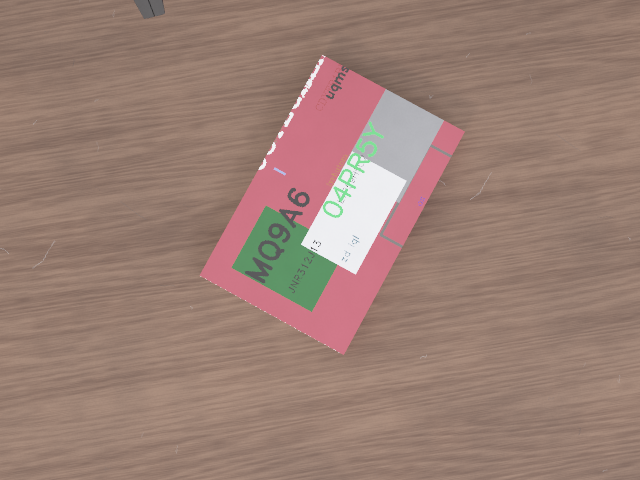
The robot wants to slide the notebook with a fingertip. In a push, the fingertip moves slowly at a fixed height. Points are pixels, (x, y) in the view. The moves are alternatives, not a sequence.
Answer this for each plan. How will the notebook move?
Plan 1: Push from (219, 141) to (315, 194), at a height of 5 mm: It slides along with almost no turn.
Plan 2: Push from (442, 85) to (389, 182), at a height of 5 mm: It slides, and turns clockwise by about 15° (seen from above).
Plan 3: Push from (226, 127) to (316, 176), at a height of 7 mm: It slides, and turns clockwise by about 5° (seen from above).
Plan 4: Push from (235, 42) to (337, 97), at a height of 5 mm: It slides, and turns clockwise by about 15° (seen from above).
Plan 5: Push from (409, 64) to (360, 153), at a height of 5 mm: It slides along with almost no turn.
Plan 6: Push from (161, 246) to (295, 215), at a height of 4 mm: It slides, and turns counterclockwise by about 15° (seen from above).
